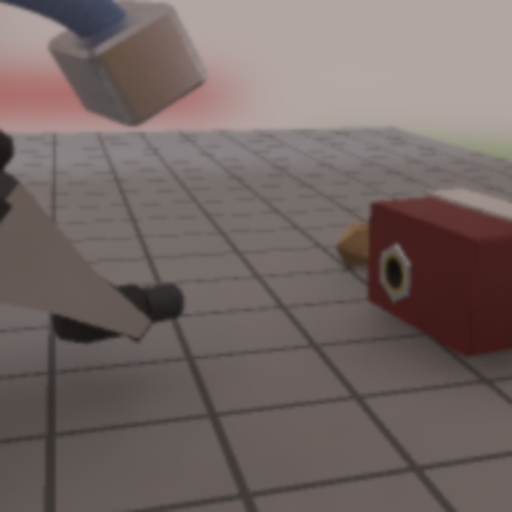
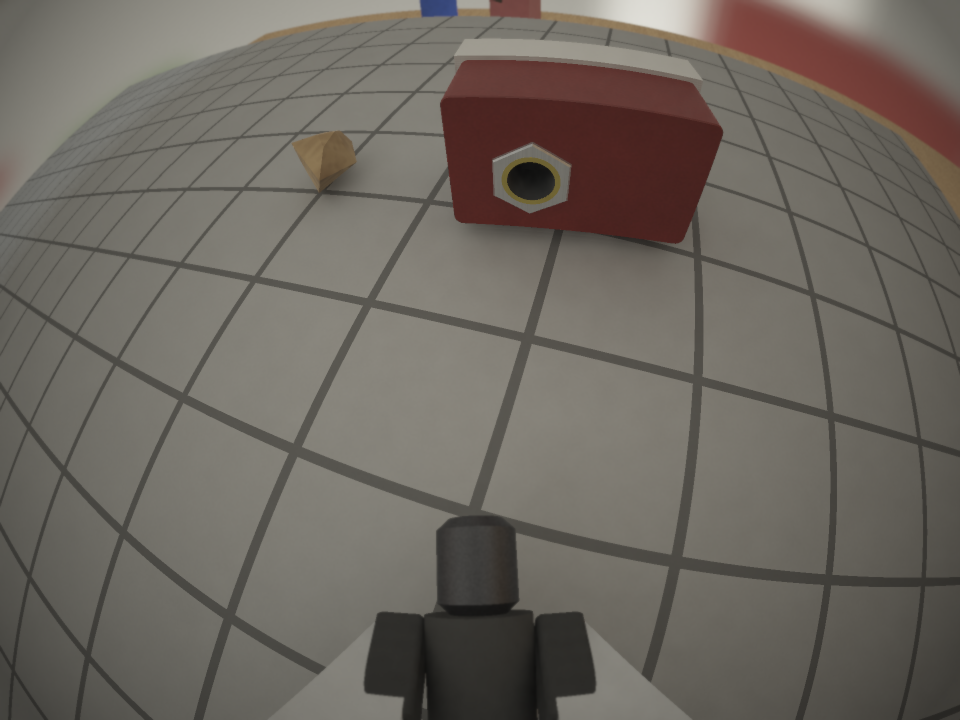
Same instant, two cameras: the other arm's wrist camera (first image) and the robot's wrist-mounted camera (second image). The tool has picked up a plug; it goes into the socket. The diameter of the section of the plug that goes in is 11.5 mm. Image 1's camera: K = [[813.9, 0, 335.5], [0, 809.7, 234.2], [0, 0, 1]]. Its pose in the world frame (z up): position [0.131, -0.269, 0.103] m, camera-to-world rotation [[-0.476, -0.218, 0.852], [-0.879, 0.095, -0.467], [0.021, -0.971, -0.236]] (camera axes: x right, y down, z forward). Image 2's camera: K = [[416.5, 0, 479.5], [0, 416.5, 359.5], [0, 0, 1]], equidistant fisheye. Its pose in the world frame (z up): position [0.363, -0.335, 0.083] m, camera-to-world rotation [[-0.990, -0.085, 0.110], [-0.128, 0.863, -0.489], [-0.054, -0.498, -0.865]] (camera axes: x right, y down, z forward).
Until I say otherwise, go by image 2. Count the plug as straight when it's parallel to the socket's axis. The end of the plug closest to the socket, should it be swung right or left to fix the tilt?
It should be swung right.

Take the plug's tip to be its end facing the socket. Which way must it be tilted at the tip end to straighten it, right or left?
right

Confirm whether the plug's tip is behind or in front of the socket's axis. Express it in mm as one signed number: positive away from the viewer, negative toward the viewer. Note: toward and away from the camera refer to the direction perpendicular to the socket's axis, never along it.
0.1

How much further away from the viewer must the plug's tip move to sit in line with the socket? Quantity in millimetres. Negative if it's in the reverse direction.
-0.1

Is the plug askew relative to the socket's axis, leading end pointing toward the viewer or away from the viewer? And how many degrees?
0°

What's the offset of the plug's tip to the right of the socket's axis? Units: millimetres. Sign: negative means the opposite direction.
-2.4

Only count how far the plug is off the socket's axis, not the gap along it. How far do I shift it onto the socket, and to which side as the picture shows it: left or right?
2.4 mm to the right
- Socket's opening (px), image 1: (394, 273)
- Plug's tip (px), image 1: (179, 299)
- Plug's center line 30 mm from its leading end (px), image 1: (85, 317)
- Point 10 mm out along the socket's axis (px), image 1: (369, 276)
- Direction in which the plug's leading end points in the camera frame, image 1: [0.79, -0.13, 0.60]
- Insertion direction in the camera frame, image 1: [0.88, -0.09, 0.46]
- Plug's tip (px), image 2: (475, 519)
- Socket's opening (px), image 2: (531, 181)
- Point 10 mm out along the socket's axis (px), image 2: (528, 206)
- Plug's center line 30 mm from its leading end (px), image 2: (482, 717)
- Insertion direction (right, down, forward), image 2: [0.14, -0.86, 0.49]
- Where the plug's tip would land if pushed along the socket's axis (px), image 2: (521, 181)
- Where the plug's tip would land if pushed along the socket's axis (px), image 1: (390, 271)
